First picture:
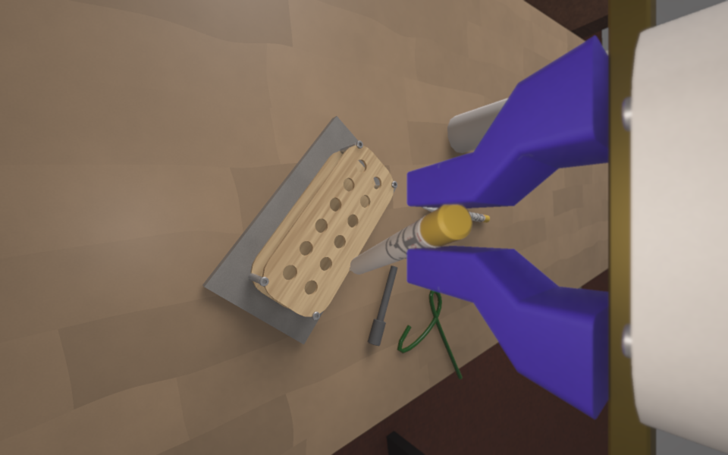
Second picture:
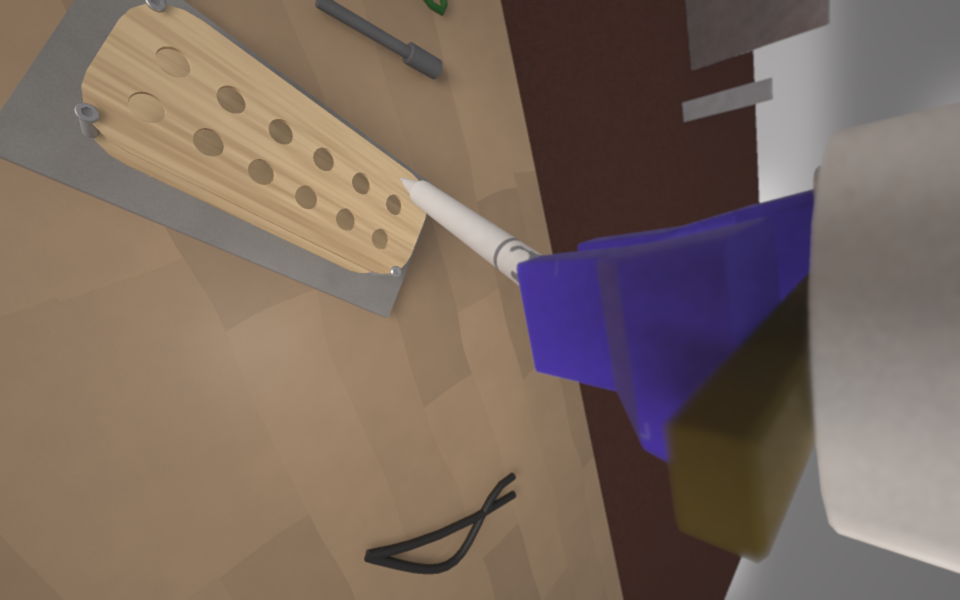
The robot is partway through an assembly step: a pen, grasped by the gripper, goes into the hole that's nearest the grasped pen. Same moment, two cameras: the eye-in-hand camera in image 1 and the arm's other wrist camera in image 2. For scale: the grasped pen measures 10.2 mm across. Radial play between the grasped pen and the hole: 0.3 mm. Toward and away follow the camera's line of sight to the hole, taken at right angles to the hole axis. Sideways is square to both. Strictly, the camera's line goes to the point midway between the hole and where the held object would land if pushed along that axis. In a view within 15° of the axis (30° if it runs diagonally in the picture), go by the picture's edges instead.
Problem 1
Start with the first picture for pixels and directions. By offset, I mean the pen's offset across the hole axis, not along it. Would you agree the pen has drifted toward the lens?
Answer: Yes
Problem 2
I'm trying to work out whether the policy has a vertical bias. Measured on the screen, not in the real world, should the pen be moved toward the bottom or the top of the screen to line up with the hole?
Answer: Top
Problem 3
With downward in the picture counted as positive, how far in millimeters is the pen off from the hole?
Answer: +0.8 mm
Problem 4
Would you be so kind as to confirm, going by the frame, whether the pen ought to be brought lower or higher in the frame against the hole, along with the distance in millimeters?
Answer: Higher, 0.8 mm
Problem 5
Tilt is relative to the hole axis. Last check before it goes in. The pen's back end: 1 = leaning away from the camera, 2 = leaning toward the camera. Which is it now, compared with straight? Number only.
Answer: 2
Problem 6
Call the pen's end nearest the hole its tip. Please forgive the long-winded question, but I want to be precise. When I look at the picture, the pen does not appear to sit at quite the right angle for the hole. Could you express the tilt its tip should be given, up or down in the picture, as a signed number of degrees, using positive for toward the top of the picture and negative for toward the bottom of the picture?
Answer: +8°
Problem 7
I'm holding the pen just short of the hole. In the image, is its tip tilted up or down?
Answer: Down
